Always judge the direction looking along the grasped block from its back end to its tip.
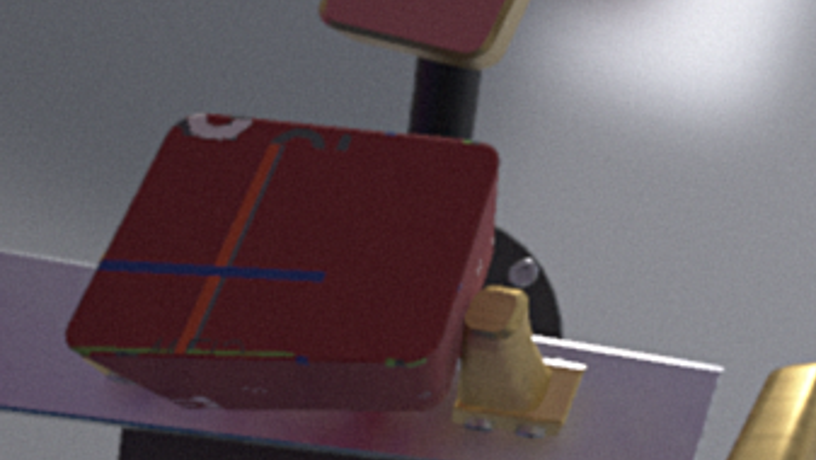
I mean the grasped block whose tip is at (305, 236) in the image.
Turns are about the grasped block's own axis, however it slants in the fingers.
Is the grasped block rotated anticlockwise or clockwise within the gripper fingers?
Clockwise
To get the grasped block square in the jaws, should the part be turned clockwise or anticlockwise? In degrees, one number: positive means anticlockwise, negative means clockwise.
7
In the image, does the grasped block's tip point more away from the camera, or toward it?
Toward
